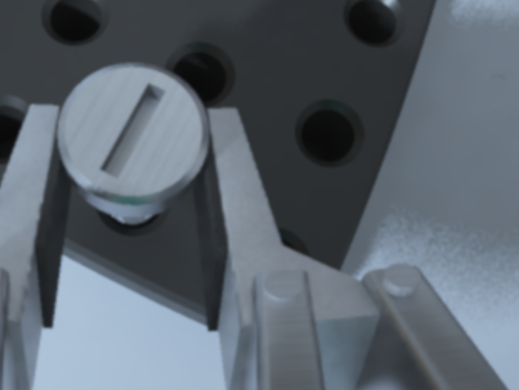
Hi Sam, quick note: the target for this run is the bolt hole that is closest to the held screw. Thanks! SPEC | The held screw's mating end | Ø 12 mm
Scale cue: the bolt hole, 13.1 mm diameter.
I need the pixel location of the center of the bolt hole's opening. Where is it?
[133, 198]
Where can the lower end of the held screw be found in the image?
[132, 198]
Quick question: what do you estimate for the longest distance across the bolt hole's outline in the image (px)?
60 px
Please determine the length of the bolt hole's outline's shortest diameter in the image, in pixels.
57 px
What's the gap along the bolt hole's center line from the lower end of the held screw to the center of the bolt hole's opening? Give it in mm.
Hard to tell when looking along the axis: about 0 to 16 mm. A side view would settle it.
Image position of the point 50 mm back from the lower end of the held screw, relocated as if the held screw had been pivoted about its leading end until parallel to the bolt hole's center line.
[133, 131]
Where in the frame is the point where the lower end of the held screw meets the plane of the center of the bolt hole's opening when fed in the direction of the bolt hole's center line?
[132, 199]
